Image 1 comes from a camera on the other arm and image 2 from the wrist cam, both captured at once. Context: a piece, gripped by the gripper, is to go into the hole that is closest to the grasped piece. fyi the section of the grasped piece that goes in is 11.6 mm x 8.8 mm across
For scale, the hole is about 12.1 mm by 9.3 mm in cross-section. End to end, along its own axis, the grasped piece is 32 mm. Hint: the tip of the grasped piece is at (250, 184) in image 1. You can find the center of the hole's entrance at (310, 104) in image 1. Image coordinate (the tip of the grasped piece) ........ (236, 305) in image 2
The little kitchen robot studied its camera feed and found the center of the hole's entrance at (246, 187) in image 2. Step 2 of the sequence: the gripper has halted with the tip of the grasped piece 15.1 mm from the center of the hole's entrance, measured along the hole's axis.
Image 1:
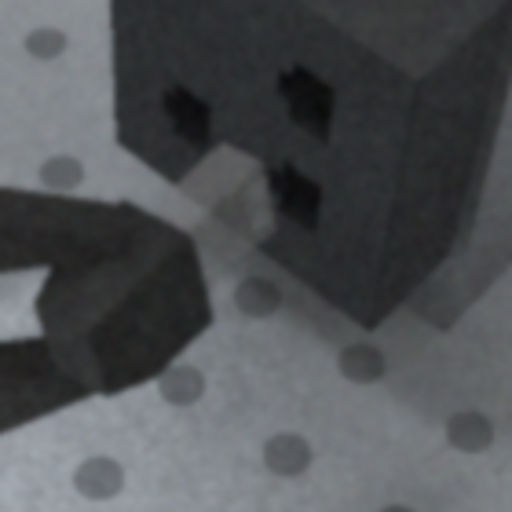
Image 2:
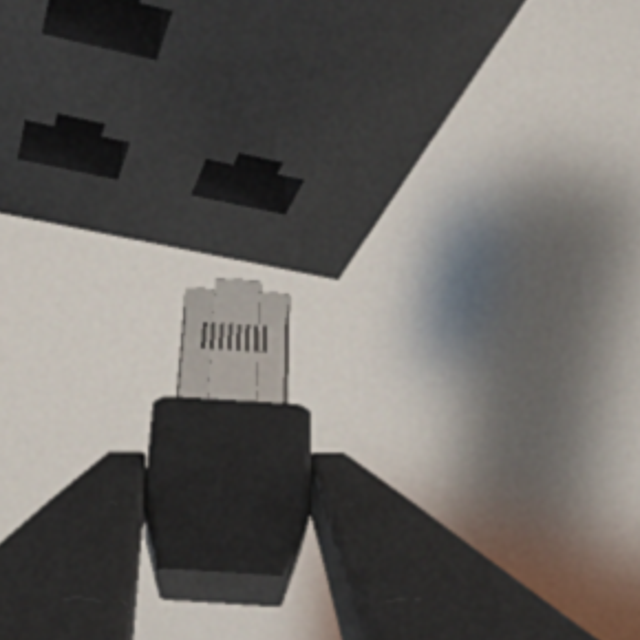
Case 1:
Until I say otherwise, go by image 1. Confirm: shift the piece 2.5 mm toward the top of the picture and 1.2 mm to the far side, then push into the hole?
No. Roll the piece 14 deg clockwise, as seen from its rear end. Then make that move, and push it straight in.
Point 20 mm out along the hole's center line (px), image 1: (207, 195)
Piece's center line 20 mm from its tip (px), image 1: (142, 285)
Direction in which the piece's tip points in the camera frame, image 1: [0.64, -0.63, 0.44]
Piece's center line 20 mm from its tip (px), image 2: (227, 469)
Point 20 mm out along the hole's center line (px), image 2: (242, 329)
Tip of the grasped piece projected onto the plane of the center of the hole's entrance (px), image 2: (240, 201)
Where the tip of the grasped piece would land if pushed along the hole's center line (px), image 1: (327, 116)

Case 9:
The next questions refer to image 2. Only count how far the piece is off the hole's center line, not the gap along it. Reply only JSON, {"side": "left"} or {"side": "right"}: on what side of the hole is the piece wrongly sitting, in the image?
{"side": "left"}

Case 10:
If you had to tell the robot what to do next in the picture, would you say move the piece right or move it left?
I'd say move it right.
